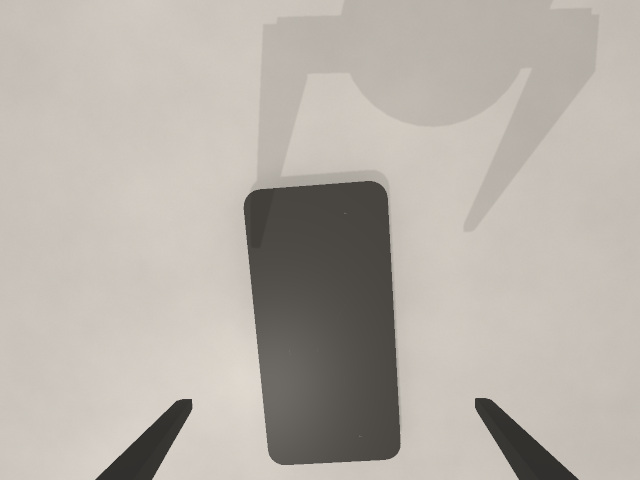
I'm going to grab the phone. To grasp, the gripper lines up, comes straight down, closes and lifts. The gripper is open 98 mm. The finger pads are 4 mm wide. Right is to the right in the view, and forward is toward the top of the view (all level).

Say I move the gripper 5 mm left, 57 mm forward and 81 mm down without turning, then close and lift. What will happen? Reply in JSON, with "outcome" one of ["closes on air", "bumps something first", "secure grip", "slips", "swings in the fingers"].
{"outcome": "secure grip"}

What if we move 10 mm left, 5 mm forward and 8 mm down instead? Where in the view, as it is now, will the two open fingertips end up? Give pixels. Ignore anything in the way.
(170, 379) and (438, 378)
